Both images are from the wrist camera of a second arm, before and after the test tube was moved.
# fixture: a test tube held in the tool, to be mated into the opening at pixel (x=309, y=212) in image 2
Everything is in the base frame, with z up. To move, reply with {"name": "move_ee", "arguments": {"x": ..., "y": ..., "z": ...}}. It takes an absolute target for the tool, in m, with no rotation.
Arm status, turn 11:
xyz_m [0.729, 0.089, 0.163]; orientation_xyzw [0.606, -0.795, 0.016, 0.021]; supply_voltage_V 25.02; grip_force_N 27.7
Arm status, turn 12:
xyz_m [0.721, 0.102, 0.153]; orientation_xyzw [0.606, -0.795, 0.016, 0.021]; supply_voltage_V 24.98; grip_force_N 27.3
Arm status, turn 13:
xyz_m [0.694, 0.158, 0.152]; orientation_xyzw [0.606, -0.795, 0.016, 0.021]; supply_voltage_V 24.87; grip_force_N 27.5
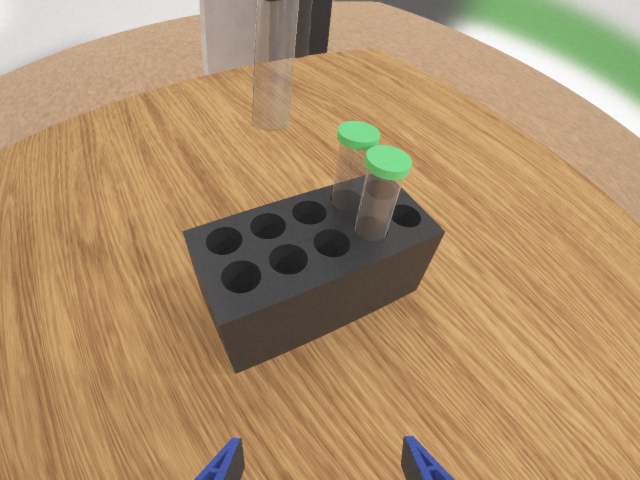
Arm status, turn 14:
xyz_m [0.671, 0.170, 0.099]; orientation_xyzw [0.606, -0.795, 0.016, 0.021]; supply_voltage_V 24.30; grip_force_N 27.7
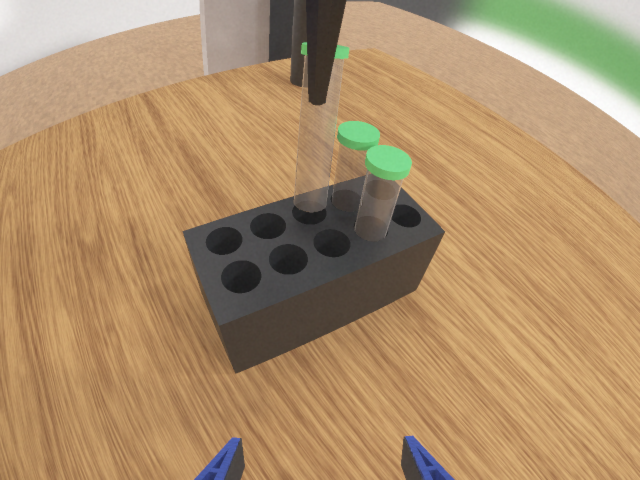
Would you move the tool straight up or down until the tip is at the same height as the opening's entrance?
{"name": "move_ee", "arguments": {"x": 0.671, "y": 0.170, "z": 0.092}}
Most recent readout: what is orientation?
[0.606, -0.795, 0.016, 0.021]
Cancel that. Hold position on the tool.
{"name": "move_ee", "arguments": {"x": 0.671, "y": 0.170, "z": 0.099}}
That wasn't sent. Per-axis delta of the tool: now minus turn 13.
[-0.023, 0.012, -0.053]
